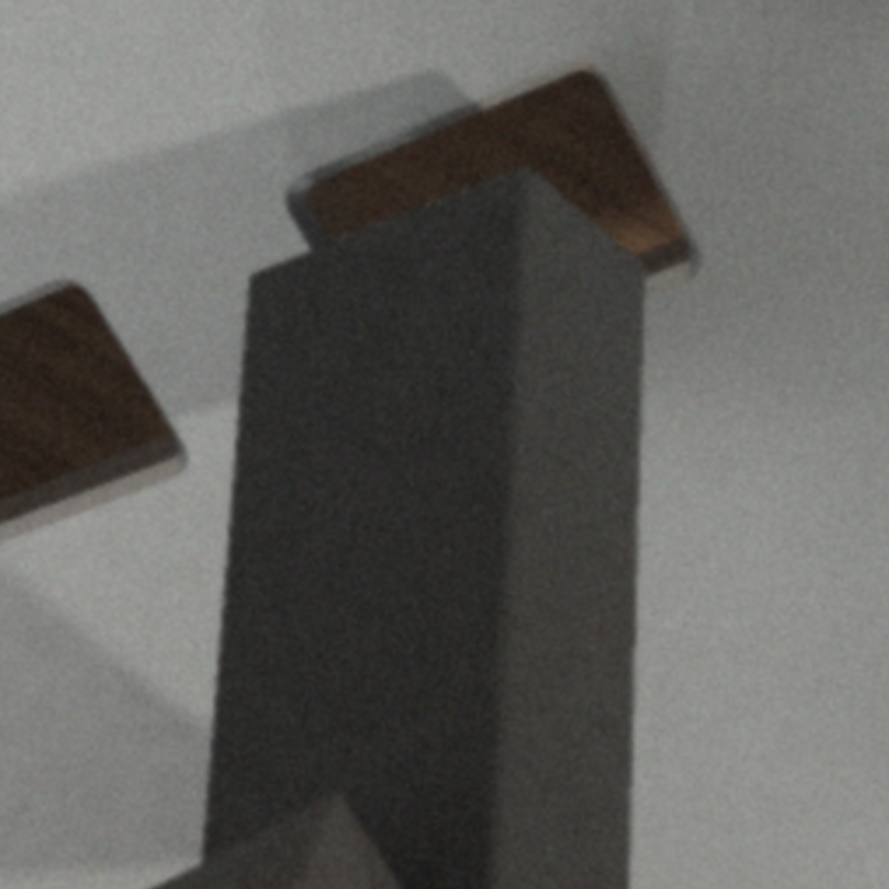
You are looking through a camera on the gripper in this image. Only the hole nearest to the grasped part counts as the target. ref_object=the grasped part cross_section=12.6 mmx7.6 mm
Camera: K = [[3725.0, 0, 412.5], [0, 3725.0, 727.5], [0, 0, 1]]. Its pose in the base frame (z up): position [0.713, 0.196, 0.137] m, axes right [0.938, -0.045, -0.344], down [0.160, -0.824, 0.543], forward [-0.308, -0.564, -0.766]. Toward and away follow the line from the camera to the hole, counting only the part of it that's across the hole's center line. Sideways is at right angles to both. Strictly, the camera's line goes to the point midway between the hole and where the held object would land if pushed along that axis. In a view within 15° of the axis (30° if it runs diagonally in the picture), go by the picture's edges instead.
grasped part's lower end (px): (445, 266)
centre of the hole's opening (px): (489, 229)
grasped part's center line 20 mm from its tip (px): (419, 765)
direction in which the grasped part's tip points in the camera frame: [0.05, -0.89, 0.45]
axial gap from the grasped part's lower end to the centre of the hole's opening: 2 mm
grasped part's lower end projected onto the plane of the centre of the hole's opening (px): (465, 239)
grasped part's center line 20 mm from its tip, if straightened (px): (234, 547)
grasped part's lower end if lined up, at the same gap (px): (469, 256)
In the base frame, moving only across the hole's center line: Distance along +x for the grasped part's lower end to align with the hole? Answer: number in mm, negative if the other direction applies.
1
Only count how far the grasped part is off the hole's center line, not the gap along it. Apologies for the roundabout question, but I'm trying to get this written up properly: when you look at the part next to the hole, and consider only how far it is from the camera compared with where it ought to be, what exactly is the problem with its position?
It's too far from the camera
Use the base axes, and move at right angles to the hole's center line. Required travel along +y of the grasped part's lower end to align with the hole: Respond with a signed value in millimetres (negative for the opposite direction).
1
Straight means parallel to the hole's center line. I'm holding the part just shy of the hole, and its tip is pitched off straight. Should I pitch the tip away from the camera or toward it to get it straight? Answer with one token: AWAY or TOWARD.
AWAY
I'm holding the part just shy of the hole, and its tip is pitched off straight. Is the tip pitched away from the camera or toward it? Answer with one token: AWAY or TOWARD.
TOWARD
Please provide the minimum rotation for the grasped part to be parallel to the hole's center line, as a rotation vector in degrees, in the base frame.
[-29, -14, 0]
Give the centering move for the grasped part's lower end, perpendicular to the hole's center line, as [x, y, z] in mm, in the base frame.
[0.9, 0.5, 0.0]
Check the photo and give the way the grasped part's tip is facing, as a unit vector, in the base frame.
[-0.23, 0.48, -0.84]
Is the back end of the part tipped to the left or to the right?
right
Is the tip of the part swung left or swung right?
It's swung left.
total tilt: 32 deg
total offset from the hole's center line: 1 mm
